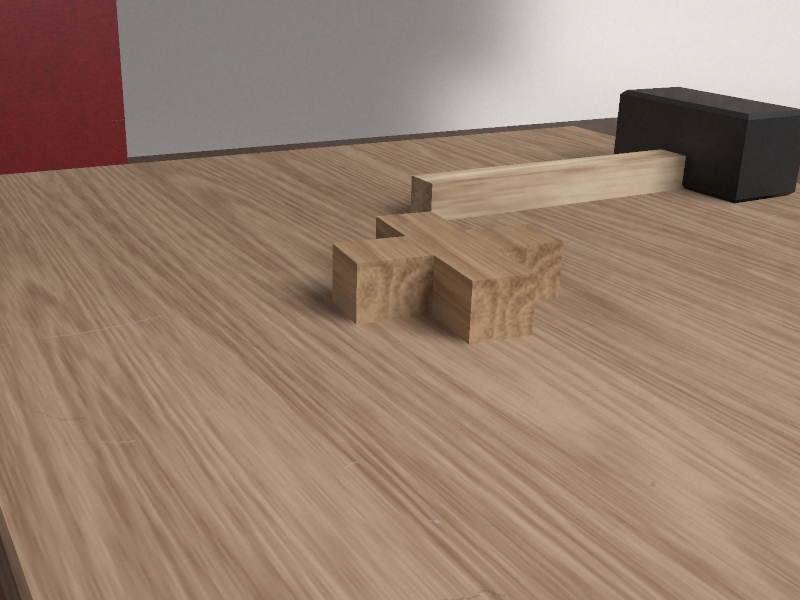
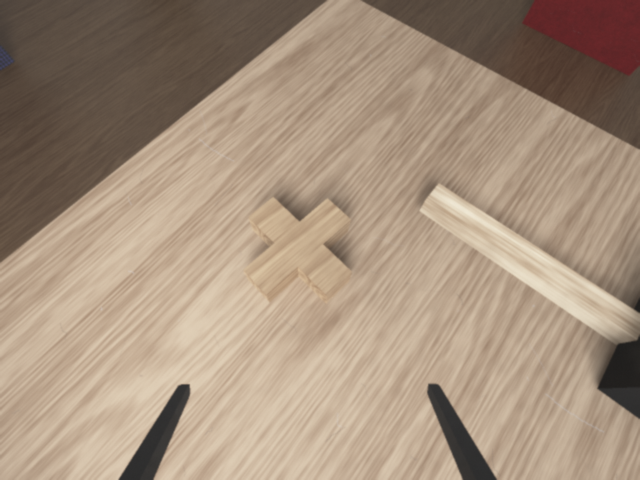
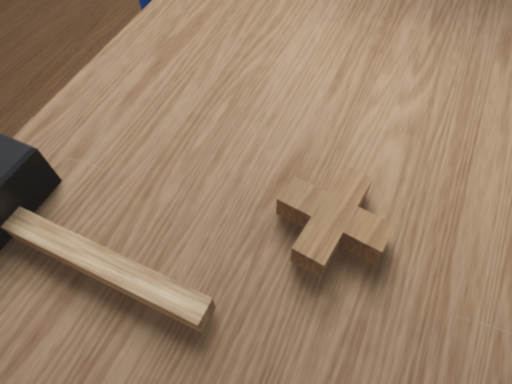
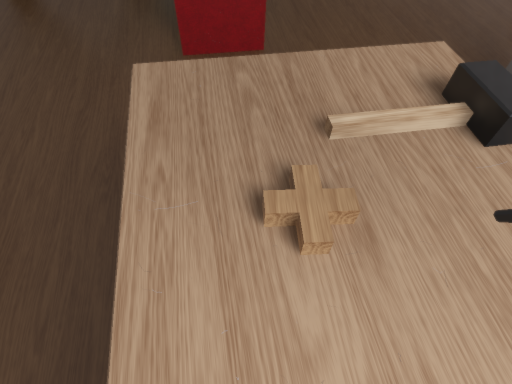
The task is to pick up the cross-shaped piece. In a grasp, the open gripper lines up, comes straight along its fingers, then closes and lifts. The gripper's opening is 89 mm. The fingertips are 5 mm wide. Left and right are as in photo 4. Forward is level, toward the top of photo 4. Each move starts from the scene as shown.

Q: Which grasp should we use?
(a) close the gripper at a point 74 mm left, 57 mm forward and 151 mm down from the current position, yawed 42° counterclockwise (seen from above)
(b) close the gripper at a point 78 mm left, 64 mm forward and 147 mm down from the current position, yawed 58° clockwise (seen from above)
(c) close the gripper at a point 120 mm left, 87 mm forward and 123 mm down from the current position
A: (a)

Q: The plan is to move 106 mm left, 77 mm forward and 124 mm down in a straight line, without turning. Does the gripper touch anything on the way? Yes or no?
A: No
